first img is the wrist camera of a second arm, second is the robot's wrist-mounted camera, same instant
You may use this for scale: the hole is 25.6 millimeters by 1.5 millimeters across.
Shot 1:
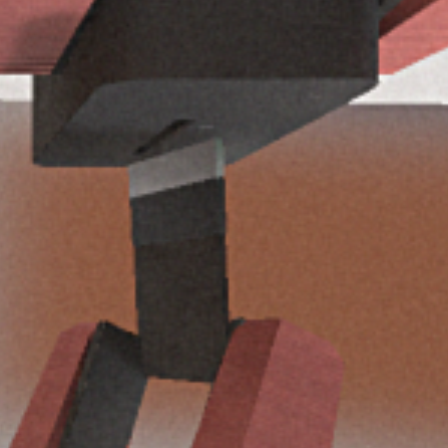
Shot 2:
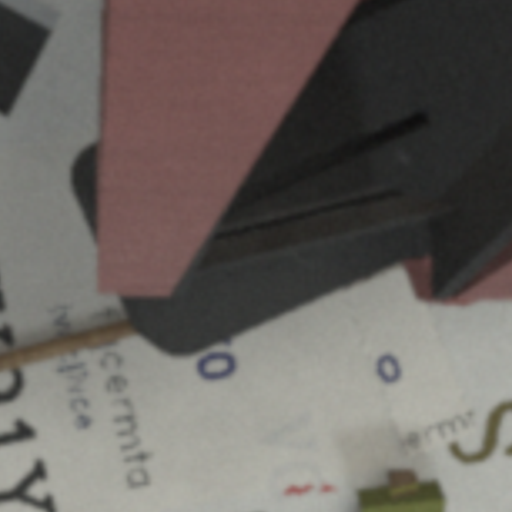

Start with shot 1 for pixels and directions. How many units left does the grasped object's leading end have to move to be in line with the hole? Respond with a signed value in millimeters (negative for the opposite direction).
+1
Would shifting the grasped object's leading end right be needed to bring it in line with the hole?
no
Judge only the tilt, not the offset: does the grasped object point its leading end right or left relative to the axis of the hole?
left
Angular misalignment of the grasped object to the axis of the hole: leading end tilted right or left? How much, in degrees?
left, 2°
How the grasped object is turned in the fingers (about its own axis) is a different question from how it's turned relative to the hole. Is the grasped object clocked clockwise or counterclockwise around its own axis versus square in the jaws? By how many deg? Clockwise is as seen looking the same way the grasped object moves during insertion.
counterclockwise, 15°
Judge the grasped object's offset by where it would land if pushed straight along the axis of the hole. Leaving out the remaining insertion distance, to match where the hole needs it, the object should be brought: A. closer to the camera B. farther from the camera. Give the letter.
A
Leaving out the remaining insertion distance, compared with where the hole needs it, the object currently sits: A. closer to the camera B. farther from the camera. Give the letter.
B
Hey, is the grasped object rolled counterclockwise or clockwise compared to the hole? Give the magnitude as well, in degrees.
clockwise, 10°
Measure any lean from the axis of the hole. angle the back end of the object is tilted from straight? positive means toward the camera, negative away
-2°
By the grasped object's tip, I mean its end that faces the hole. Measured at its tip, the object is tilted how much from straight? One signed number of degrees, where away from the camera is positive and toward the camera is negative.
-2°
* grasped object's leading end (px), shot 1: (171, 153)
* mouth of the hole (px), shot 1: (159, 139)
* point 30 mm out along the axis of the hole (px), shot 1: (161, 416)
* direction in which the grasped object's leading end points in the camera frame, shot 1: [-0.04, -1.00, 0.00]
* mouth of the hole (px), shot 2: (312, 167)
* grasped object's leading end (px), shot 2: (261, 221)
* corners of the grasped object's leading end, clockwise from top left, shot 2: (145, 246), (377, 187), (378, 195), (147, 254)
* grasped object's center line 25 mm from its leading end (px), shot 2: (313, 242)
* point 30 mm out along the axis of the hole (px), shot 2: (393, 163)
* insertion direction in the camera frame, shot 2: [-0.01, -0.22, 0.98]
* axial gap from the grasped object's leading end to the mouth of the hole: 0 mm
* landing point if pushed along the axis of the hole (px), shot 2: (260, 221)
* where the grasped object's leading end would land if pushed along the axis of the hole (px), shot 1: (171, 149)
